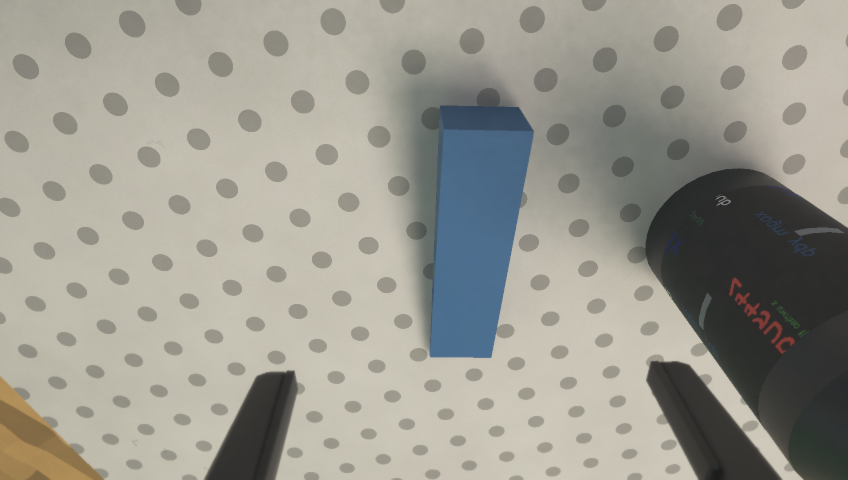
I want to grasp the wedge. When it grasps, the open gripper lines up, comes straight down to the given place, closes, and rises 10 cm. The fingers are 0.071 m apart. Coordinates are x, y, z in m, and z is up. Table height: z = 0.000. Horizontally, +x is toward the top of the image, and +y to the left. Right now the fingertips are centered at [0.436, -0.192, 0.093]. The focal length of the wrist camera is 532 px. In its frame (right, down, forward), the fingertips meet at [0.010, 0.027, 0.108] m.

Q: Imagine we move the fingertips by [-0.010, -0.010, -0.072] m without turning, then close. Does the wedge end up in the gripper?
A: No.
